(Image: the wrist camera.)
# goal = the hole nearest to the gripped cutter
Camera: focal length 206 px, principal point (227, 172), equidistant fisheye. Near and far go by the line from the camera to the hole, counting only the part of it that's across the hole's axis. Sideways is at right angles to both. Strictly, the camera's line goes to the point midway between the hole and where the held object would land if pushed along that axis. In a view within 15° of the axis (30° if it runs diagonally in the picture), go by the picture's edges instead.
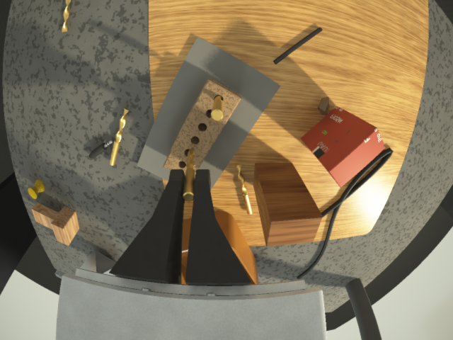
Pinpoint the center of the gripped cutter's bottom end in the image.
(191, 150)
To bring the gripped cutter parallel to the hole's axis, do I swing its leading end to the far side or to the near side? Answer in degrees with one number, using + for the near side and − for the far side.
2.8
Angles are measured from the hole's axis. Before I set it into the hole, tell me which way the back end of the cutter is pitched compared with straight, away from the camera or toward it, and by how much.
Toward the camera by 2.8°
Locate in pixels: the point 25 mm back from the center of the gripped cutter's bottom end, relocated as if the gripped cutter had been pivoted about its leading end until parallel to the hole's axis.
(188, 163)
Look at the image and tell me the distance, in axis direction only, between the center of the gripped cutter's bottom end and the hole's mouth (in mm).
0.4
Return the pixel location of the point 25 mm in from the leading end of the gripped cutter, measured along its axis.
(190, 162)
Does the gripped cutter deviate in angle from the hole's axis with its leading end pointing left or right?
Left
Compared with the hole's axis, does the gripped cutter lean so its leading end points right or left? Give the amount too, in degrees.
5.2° left
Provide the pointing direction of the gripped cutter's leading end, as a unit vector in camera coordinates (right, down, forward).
[-0.12, -0.49, 0.86]
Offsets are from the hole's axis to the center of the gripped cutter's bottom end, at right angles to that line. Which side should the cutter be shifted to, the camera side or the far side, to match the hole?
The far side, 3.6 mm.
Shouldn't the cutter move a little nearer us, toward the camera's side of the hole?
No
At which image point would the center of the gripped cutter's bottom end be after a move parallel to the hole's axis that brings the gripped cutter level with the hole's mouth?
(192, 150)
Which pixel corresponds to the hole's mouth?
(188, 152)
